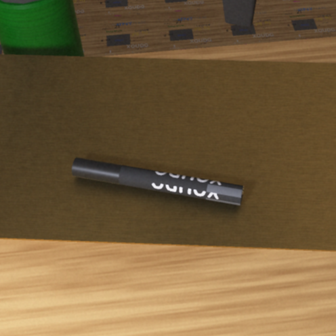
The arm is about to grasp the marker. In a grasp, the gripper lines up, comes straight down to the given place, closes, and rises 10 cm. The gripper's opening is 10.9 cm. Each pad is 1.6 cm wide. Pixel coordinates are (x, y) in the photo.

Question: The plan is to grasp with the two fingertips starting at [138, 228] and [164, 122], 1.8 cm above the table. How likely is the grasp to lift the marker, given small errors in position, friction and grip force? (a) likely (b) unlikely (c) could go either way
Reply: b
